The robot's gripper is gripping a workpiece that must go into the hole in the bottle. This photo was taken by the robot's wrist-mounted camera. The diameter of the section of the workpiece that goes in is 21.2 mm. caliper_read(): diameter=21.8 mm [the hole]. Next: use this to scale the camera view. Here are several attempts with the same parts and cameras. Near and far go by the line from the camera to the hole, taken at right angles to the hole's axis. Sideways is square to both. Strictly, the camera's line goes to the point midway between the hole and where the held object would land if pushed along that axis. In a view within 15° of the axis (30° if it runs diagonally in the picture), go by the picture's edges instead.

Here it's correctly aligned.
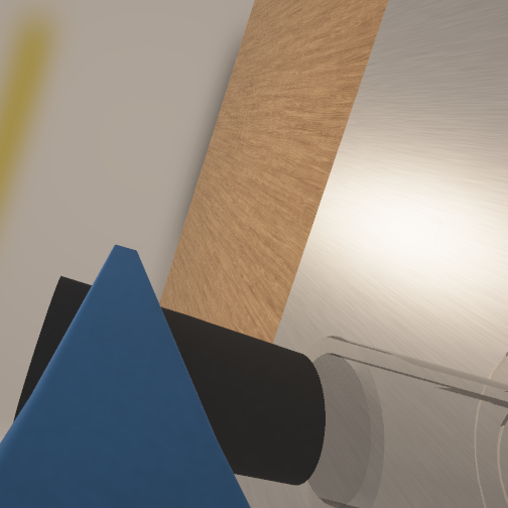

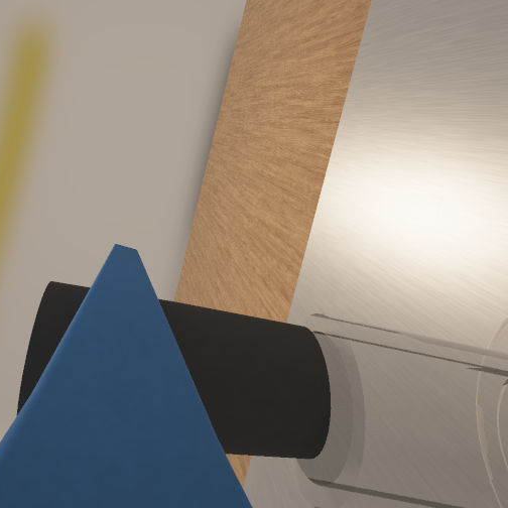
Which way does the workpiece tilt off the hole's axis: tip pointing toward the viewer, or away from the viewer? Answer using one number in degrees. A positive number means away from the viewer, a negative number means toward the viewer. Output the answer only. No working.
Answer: -3
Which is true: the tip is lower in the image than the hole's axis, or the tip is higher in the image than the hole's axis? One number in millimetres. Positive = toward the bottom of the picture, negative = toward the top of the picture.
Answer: -1.7
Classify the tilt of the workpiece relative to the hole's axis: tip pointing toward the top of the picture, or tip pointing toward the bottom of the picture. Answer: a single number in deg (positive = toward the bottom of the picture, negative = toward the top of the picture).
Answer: -3

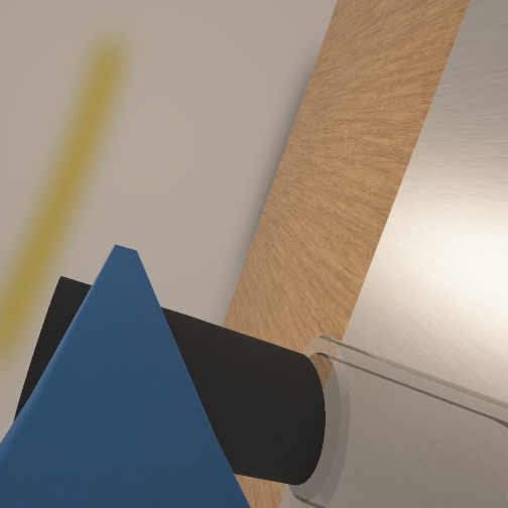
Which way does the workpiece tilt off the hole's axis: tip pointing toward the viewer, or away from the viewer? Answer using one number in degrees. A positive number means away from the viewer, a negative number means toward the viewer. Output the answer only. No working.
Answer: 8
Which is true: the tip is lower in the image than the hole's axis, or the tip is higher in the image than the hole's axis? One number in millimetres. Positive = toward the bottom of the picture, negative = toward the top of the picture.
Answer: -0.1
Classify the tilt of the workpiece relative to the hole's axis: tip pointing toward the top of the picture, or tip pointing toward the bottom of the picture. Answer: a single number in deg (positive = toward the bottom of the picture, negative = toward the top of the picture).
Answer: -6

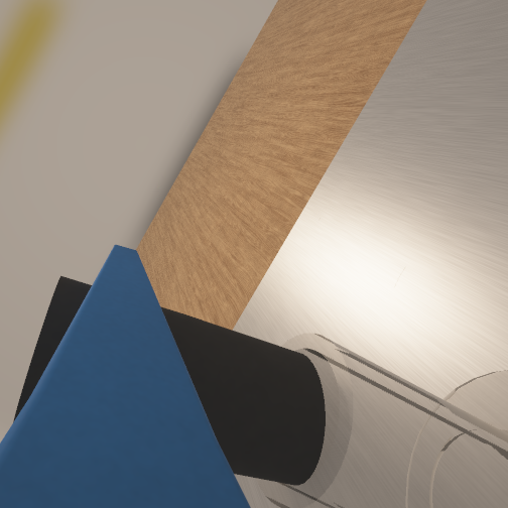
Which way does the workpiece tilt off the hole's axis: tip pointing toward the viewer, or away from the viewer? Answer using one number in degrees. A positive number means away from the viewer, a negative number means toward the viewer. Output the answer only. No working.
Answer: -7
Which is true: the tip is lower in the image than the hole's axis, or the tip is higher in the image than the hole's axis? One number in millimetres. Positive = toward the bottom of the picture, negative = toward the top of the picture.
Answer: 0.4
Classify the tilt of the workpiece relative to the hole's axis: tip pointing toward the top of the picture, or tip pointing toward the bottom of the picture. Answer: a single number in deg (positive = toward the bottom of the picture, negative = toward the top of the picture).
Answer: -11

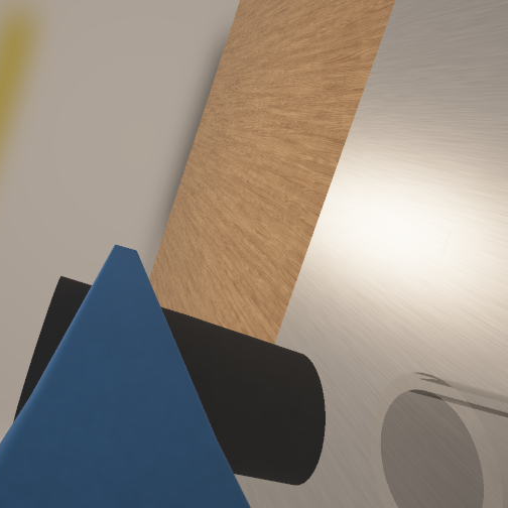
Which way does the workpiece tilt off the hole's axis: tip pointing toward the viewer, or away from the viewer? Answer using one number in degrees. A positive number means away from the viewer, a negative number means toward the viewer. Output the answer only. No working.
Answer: -2
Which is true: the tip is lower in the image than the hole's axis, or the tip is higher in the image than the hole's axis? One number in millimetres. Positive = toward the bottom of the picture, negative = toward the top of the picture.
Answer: -1.9
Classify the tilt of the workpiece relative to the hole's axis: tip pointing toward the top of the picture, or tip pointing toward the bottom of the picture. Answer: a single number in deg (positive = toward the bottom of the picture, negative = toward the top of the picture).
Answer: 1

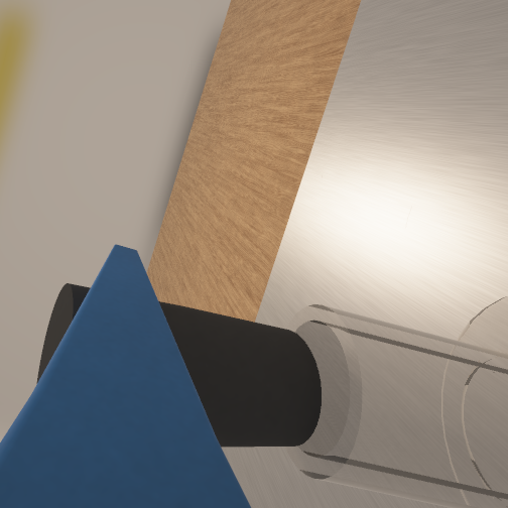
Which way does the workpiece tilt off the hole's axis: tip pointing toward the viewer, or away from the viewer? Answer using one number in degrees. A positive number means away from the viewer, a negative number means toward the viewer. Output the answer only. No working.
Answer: 9
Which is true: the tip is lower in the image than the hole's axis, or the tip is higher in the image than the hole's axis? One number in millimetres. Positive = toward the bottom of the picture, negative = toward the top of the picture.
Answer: 1.1
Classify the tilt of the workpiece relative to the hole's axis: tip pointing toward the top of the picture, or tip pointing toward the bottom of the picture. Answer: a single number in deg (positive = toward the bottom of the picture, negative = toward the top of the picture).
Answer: -5

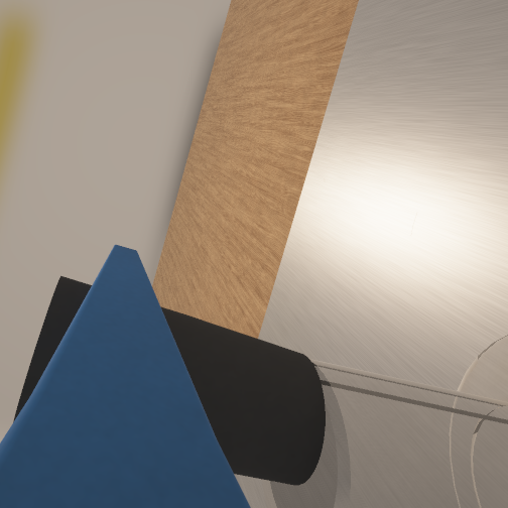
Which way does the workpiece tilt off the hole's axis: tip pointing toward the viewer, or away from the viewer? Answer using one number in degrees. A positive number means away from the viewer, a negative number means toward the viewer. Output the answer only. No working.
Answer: -1
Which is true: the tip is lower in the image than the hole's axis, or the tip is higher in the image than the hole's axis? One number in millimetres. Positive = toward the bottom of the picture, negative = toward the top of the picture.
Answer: -5.0
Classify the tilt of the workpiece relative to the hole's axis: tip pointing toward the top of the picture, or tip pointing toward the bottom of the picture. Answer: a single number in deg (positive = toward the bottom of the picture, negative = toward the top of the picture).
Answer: 3

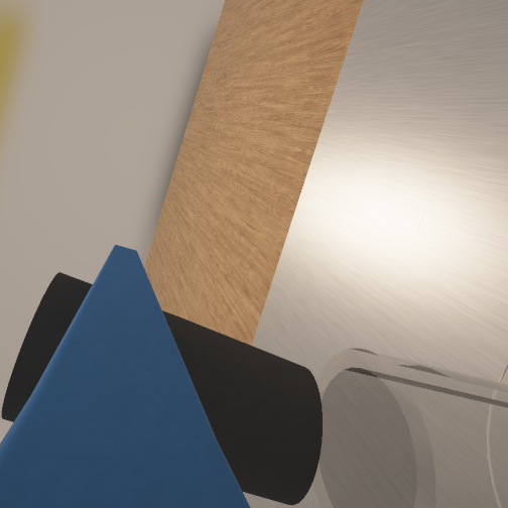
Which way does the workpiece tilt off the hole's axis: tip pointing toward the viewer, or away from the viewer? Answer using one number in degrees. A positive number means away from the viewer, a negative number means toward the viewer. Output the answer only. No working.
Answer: -7
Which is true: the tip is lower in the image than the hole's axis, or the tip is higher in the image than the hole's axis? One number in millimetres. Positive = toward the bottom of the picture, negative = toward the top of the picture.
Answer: -0.5
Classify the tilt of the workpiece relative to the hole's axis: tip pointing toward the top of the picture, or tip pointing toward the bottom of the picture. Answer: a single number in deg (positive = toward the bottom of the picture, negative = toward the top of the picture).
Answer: 6
